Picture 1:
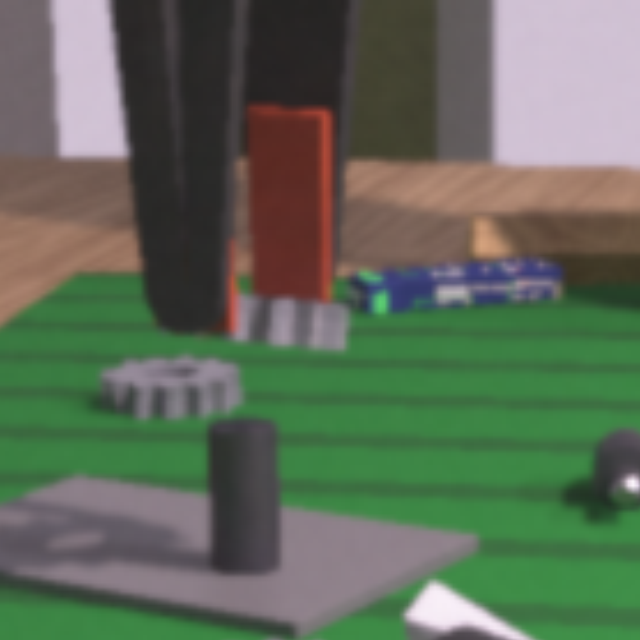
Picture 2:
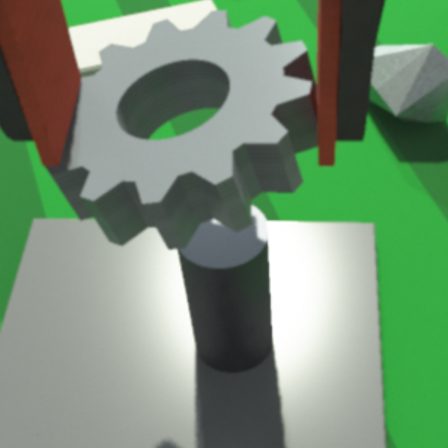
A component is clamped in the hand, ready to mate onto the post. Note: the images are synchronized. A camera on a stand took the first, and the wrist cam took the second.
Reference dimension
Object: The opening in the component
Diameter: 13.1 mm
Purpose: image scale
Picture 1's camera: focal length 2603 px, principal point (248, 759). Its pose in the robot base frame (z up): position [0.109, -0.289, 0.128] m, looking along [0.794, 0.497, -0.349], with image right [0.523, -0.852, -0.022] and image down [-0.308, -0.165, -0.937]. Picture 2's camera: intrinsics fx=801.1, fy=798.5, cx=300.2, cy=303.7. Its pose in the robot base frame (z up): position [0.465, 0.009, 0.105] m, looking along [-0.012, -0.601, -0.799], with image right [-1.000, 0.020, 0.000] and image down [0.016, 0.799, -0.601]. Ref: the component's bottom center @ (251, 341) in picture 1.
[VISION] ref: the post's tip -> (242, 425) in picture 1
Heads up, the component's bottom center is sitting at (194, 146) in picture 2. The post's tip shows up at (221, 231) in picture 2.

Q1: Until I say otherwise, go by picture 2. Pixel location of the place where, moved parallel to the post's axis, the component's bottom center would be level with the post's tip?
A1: (205, 227)
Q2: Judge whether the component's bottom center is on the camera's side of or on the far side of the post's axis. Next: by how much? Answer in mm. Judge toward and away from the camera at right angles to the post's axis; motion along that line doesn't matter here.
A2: Far side, 1 mm
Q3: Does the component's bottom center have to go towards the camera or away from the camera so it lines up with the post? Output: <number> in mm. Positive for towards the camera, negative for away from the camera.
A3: 1
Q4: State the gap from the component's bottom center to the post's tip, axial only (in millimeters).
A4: 14 mm
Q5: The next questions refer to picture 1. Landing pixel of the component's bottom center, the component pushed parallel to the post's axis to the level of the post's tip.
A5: (253, 423)
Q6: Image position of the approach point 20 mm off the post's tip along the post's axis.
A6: (239, 306)
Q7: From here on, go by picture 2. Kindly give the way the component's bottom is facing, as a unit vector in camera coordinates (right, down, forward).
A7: [0.22, 0.58, 0.79]
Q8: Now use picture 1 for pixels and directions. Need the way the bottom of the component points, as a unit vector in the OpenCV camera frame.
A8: [-0.09, 0.98, 0.16]
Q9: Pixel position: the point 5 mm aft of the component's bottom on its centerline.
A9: (254, 311)
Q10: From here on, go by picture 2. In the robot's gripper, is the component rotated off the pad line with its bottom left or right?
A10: Right
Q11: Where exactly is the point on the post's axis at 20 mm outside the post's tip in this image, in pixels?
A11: (207, 109)
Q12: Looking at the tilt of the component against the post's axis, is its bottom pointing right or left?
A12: Right
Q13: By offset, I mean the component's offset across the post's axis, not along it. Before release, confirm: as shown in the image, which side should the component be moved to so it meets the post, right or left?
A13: Right
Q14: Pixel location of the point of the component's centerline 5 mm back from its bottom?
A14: (179, 113)
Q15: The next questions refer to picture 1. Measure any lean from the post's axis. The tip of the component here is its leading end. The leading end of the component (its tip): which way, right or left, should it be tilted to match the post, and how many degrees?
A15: Right, 6°
